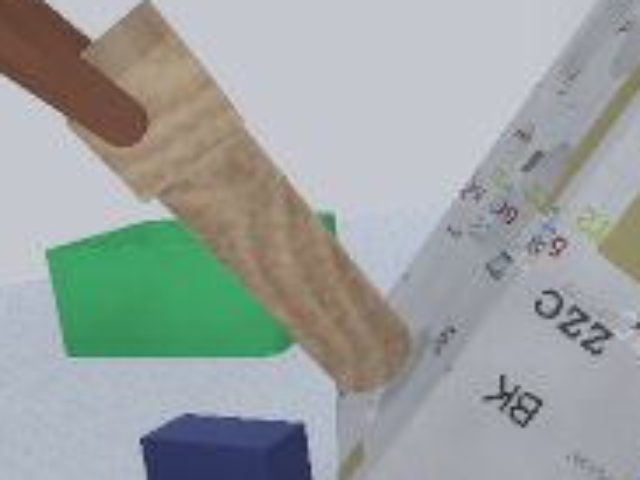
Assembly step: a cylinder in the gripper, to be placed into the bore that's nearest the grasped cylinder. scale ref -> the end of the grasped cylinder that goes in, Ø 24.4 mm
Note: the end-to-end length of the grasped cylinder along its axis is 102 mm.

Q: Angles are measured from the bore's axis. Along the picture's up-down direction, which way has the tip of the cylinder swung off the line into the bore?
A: Downward

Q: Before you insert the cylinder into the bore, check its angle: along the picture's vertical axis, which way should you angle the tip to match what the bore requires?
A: Up

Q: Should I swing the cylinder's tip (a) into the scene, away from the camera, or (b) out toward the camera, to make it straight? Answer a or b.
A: b

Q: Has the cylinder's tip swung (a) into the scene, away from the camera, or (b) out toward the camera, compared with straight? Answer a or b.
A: a

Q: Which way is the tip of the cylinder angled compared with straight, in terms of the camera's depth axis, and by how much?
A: Away from the camera, 30°
